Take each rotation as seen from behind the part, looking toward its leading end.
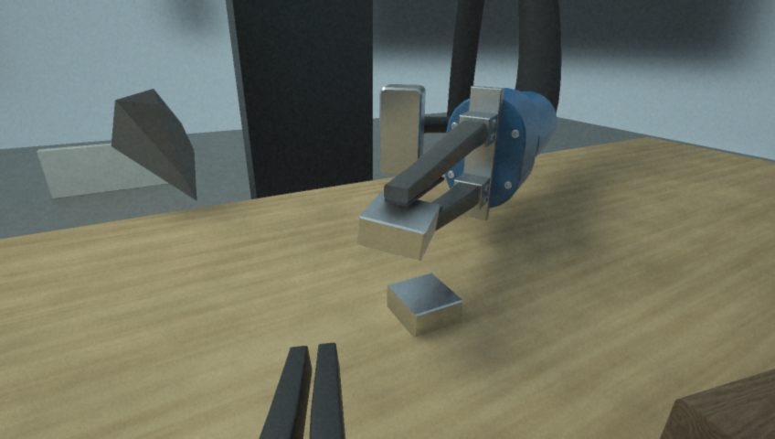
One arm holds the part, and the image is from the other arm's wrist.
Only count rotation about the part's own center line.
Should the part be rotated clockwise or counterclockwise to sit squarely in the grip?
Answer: Clockwise
